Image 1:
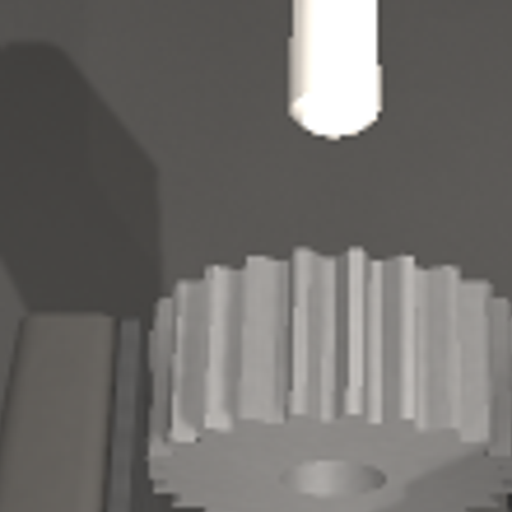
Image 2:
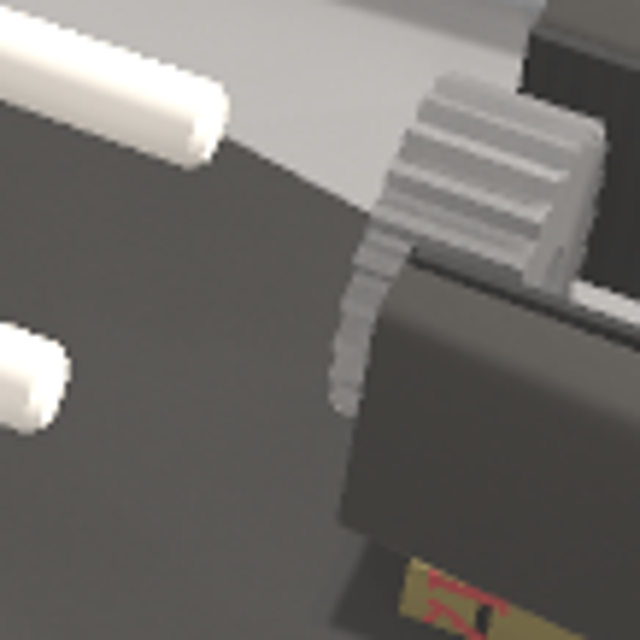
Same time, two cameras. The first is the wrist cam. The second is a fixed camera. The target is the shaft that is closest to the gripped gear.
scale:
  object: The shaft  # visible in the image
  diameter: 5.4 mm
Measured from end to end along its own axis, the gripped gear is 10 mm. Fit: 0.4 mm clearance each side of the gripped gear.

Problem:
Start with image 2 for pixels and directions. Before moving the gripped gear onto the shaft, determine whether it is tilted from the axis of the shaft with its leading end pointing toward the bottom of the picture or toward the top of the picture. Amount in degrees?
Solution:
0°
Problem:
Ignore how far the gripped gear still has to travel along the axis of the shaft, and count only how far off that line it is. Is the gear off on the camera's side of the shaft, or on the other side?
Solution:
the other side
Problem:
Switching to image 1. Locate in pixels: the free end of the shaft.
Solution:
[334, 121]
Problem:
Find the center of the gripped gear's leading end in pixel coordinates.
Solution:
[335, 325]
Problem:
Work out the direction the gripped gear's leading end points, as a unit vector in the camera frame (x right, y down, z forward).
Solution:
[0.01, -0.86, 0.51]
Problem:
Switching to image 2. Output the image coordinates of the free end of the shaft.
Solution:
[215, 130]
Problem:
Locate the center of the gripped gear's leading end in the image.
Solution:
[394, 240]
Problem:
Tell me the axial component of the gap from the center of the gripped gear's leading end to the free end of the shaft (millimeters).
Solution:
12 mm
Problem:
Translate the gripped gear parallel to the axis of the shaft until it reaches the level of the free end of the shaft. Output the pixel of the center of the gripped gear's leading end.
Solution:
[209, 172]
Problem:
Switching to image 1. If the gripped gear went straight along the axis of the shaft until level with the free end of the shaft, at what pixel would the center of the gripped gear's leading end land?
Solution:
[336, 148]
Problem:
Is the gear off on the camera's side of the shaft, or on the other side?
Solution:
the other side
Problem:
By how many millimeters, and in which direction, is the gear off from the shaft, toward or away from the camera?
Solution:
4 mm away from the camera
